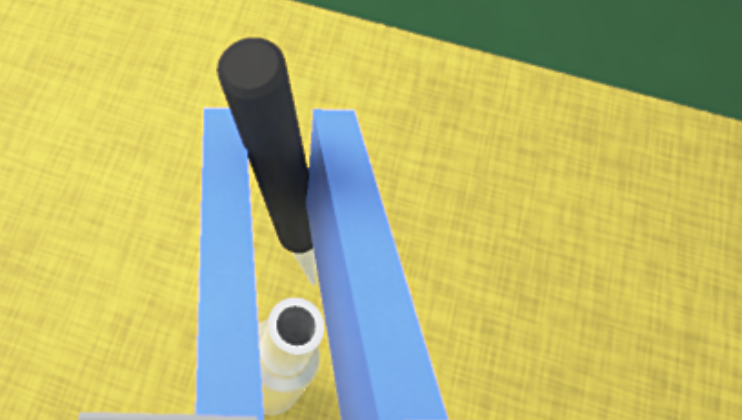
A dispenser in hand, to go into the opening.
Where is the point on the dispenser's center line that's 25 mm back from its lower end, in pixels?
(306, 258)

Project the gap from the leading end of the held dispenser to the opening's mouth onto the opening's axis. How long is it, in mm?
Can't tell exactly when looking along the axis: probably 33 to 62 mm. A look from the side would help.

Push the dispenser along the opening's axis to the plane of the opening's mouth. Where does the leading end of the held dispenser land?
(293, 325)

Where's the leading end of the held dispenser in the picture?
(313, 282)

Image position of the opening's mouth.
(296, 325)

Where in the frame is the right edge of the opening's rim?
(315, 325)

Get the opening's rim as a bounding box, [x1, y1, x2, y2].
[276, 305, 315, 345]

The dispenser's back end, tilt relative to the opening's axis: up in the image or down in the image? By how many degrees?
0.6° down

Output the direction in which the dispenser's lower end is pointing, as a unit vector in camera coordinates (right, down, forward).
[0.21, 0.42, 0.88]

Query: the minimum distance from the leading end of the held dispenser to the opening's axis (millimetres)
1
